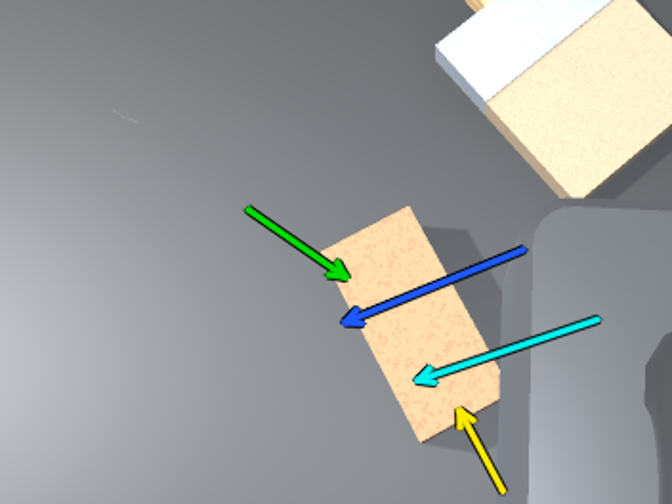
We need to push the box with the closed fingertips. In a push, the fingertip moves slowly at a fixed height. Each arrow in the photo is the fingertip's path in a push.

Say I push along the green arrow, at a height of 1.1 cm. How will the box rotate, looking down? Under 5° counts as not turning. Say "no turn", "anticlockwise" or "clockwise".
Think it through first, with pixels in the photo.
The push goes from (248, 209) to (345, 277).
In the photo, it goes mostly right.
The center of mass is at (415, 326).
The push's line passes through the center of mass.
Pushing right, through the center of mass, slides it with almost no turn.
Answer: no turn
